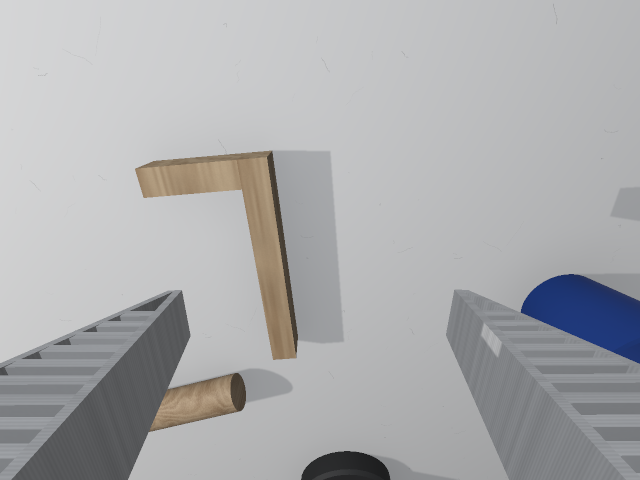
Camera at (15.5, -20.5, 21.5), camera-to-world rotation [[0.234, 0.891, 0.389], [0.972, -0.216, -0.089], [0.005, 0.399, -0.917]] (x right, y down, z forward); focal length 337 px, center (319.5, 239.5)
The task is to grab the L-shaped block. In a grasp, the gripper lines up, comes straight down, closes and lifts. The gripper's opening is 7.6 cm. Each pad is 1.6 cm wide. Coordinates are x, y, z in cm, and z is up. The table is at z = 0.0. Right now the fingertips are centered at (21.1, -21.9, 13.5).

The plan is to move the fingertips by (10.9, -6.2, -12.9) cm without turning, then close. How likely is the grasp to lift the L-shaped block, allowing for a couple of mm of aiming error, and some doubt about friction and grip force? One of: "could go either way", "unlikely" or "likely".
likely

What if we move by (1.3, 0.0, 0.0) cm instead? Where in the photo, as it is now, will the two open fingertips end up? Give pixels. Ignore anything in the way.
(203, 349) and (453, 348)
